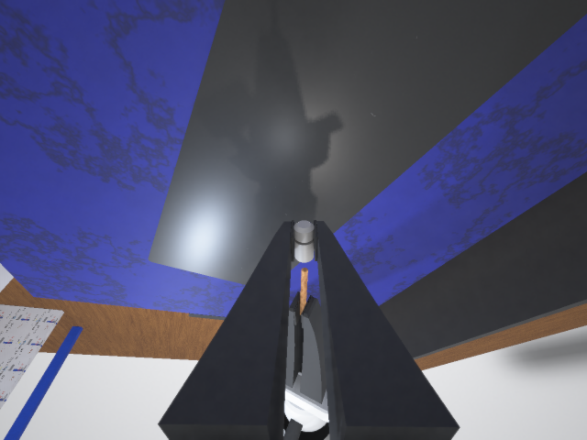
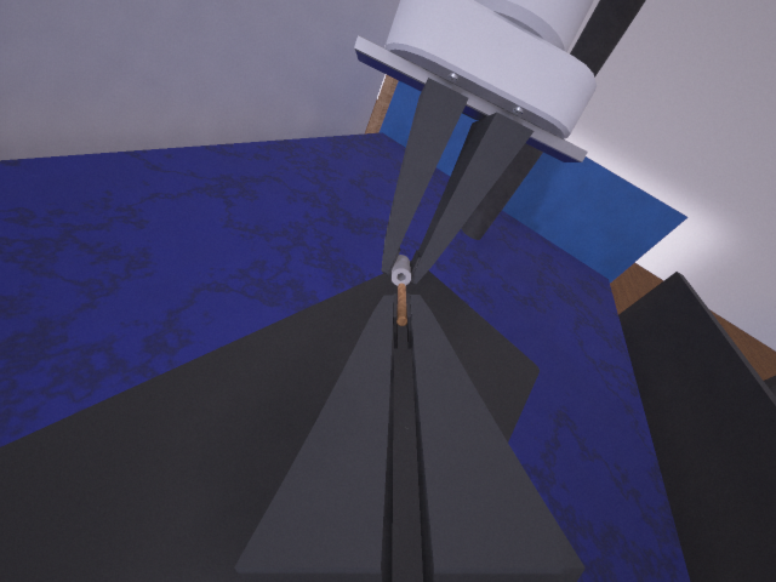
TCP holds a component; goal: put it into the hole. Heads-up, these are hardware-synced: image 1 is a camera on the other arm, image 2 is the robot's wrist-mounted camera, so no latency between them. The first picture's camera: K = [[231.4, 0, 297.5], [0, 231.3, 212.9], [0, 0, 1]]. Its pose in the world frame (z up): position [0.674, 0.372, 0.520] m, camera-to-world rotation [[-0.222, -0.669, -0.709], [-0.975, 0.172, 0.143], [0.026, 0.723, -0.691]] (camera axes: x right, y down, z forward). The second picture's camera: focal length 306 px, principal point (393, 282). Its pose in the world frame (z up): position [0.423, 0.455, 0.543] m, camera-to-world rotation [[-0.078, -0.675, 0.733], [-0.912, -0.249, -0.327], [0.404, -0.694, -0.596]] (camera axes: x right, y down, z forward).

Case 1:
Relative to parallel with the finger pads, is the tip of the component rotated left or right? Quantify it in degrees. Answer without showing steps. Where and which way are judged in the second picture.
0°
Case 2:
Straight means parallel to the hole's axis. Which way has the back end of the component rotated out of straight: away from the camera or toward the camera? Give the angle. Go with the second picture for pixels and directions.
Toward the camera, 6°
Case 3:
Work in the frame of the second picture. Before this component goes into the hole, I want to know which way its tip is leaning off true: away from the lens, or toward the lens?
Away from the lens
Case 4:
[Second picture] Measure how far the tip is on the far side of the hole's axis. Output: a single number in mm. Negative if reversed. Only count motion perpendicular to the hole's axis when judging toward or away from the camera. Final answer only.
0.0
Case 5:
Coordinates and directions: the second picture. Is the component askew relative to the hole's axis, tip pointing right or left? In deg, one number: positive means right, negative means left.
0
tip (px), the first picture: (304, 269)
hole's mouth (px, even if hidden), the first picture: (304, 255)
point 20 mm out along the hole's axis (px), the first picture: (304, 278)
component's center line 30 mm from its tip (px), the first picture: (303, 302)
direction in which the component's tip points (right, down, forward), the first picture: [0.02, -0.88, -0.47]
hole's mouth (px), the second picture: (401, 277)
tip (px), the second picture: (401, 286)
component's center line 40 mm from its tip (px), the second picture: (402, 319)
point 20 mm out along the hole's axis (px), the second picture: (401, 293)
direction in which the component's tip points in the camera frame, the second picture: [0.02, -0.34, 0.94]
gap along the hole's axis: 11.8 mm
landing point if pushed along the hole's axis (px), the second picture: (401, 277)
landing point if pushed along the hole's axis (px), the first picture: (304, 255)
